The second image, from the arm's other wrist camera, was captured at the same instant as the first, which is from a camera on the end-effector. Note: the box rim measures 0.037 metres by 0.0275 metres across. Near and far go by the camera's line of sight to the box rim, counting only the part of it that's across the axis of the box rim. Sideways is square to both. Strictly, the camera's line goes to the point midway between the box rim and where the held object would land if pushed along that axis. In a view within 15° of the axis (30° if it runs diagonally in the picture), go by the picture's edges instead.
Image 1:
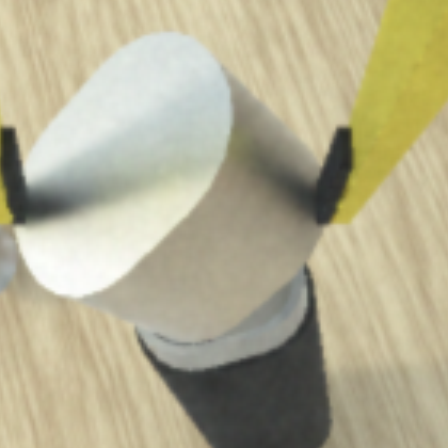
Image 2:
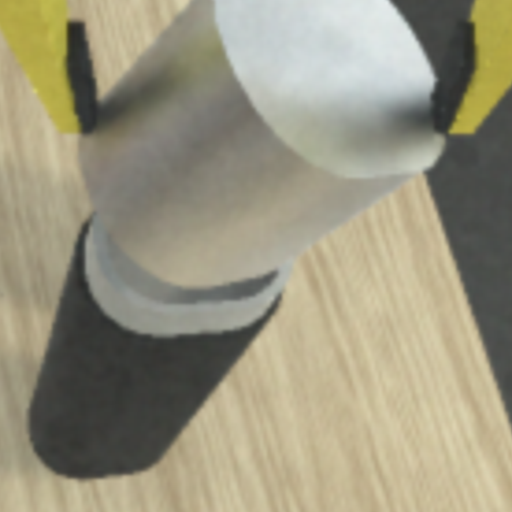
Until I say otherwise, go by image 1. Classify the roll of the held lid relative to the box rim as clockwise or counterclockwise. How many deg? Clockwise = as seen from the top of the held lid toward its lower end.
counterclockwise, 16°
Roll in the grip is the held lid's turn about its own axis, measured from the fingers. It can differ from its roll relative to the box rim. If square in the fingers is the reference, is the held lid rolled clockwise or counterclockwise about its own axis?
counterclockwise
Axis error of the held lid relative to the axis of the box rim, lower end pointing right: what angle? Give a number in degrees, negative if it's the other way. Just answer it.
+22
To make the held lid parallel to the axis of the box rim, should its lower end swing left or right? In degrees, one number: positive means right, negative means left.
-22
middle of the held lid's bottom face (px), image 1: x=222, y=237
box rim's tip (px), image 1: x=213, y=284
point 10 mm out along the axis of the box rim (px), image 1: x=205, y=263
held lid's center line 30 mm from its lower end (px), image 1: x=127, y=176
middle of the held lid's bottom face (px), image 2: x=194, y=187
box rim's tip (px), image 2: x=195, y=240
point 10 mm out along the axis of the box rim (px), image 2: x=210, y=212
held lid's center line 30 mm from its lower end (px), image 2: x=321, y=79
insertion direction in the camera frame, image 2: [-0.26, 0.29, 0.92]
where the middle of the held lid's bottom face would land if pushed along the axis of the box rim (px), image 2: x=169, y=241
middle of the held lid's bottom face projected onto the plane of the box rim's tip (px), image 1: x=236, y=278
